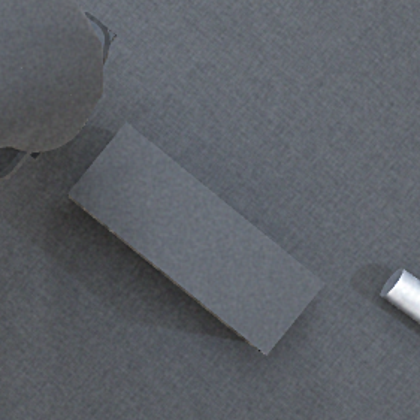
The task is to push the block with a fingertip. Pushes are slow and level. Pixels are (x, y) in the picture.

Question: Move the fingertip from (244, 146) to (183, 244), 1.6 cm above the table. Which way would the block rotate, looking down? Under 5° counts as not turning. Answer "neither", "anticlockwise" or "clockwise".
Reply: neither
